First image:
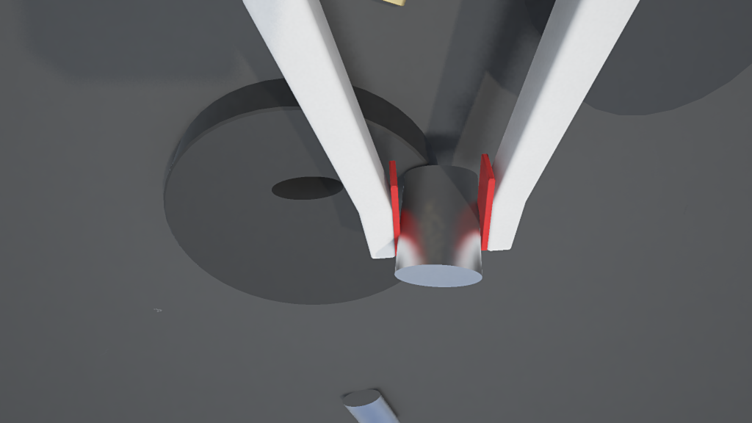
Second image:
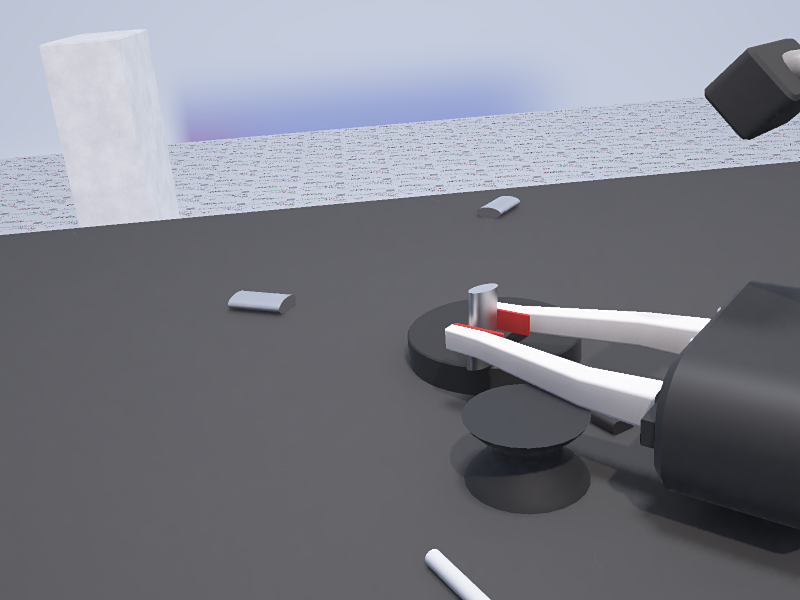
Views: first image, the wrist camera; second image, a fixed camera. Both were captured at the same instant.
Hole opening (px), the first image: [307, 188]
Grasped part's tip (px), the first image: [440, 176]
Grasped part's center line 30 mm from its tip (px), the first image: [438, 249]
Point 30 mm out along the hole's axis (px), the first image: [301, 260]
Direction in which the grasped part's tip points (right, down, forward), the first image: [0.10, -0.71, 0.70]
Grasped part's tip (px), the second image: [481, 364]
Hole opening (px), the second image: [517, 336]
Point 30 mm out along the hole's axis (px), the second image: [516, 284]
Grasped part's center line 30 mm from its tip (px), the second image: [482, 306]
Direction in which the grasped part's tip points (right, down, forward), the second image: [0.00, 0.96, 0.26]
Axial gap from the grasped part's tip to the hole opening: 3 mm
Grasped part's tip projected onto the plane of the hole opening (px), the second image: [481, 368]
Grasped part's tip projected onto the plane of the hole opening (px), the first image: [439, 171]

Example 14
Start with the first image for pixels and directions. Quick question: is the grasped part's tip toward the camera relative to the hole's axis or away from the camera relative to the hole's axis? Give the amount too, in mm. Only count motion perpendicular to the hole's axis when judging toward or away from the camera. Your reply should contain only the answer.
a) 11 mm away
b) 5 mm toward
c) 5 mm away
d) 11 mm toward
b

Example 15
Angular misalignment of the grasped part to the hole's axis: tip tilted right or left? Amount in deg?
Right, 7.7°

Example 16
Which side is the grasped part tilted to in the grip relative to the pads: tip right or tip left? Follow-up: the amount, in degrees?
Right, 7.7°

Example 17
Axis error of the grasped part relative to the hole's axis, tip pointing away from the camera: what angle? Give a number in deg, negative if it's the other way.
-0.6

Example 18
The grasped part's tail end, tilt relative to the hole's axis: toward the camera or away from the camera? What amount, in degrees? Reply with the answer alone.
Away, 0.6°

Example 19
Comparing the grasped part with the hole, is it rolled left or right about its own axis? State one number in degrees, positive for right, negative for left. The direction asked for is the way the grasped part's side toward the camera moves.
0.0

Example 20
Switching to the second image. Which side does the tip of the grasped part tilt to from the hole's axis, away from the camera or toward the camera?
Toward
